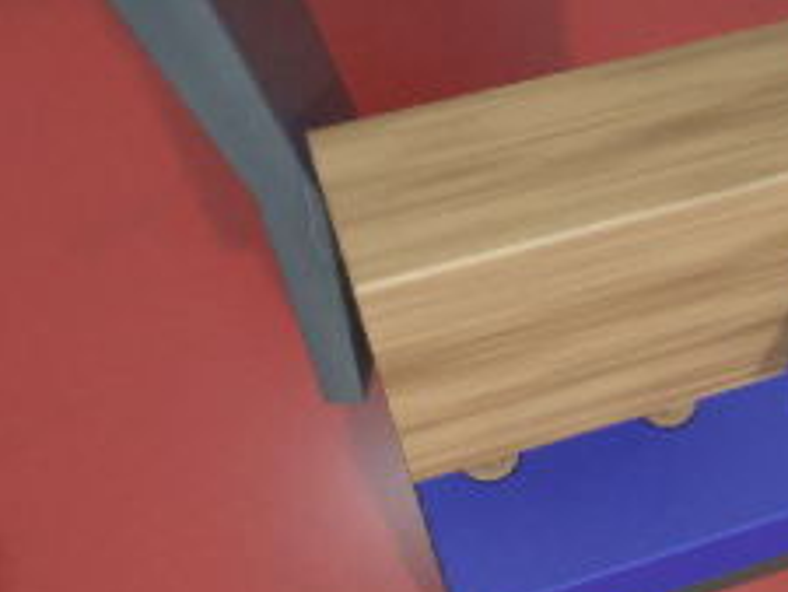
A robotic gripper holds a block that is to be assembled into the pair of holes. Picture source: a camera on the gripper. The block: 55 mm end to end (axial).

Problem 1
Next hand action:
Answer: It's lined up and straight, so slide it straight in.
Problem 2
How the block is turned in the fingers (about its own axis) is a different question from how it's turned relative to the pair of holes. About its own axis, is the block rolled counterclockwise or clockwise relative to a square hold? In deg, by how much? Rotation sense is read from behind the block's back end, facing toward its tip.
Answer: counterclockwise, 19.9°
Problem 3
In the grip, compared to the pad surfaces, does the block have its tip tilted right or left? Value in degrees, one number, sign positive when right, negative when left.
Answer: -1.8
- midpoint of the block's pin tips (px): (577, 426)
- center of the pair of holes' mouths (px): (578, 427)
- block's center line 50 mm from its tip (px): (593, 179)
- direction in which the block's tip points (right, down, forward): [-0.05, 0.38, 0.92]
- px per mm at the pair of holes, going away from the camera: 7.0
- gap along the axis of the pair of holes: 0.2 mm
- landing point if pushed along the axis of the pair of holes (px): (577, 427)
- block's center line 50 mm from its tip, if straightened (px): (593, 180)
